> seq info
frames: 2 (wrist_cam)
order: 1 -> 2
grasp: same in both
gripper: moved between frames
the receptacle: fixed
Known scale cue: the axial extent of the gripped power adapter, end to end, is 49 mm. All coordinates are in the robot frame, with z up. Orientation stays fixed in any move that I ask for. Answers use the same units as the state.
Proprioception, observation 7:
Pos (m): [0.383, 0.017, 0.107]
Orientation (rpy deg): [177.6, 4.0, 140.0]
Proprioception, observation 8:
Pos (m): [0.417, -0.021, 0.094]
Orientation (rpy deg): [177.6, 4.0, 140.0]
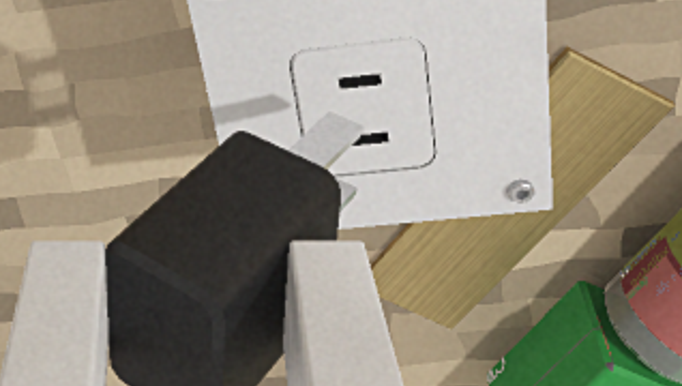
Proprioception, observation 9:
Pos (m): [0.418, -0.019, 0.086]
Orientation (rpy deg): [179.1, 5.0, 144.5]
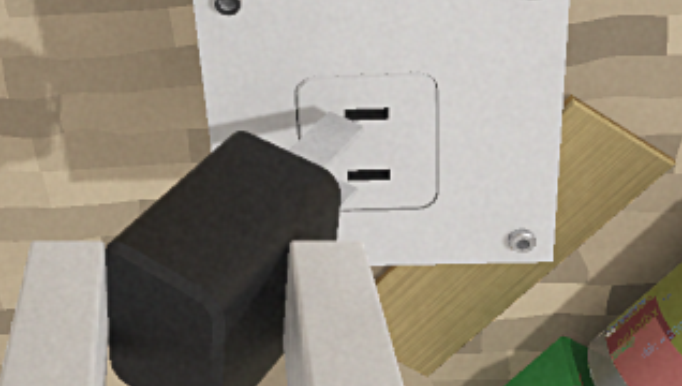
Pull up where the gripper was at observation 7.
[0.383, 0.017, 0.107]

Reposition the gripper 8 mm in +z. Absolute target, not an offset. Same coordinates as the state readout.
[0.418, -0.019, 0.094]
